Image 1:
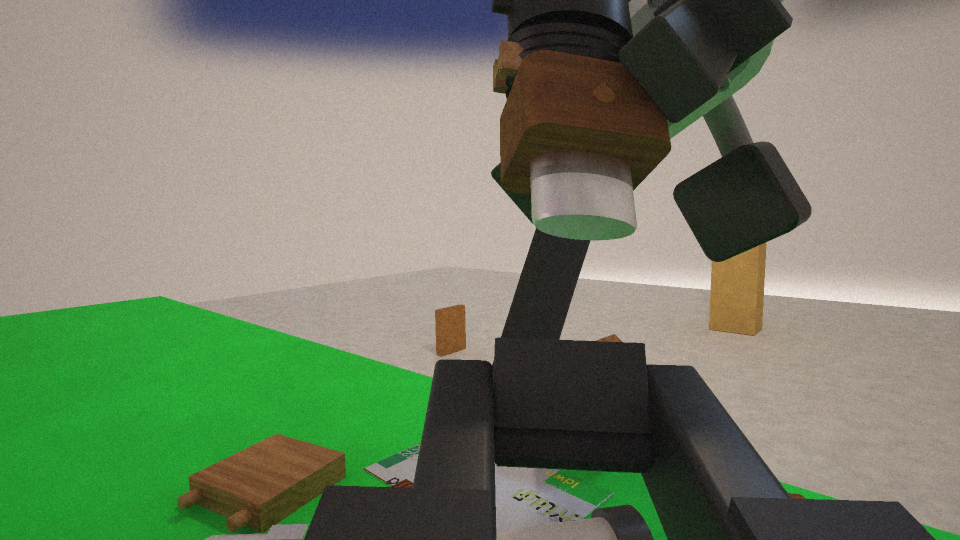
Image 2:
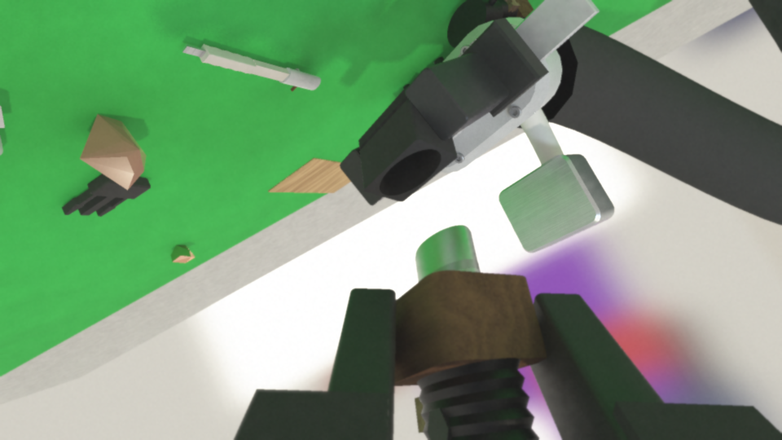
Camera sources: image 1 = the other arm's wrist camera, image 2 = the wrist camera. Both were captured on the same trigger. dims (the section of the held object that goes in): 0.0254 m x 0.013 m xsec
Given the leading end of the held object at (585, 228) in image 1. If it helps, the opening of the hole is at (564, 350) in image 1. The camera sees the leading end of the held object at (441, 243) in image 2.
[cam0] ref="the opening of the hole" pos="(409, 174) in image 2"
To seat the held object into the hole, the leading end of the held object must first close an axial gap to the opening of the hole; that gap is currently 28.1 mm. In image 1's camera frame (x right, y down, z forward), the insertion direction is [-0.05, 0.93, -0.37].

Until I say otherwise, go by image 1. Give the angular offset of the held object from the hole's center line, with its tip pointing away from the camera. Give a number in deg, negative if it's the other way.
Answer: 0
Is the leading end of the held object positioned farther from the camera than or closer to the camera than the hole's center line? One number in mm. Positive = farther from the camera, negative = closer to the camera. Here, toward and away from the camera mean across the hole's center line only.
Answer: -2
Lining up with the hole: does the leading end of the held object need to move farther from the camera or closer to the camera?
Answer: farther
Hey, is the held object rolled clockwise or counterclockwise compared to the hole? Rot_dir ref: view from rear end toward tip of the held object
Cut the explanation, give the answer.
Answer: counterclockwise
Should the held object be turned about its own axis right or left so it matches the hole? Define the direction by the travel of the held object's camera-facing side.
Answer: left
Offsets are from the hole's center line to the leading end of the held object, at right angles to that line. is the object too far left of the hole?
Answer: no
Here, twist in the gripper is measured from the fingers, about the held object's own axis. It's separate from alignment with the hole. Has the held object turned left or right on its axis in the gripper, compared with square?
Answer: left
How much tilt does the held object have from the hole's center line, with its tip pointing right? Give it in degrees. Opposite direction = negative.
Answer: 2
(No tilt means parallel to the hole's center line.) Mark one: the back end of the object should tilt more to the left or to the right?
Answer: right
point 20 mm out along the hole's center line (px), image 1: (562, 264)
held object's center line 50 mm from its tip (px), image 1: (572, 61)
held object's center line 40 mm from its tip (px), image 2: (467, 388)
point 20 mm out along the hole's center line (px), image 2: (418, 225)
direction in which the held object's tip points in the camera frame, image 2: [-0.10, -0.87, 0.48]
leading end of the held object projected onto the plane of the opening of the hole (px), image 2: (425, 168)
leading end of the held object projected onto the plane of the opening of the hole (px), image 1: (589, 348)
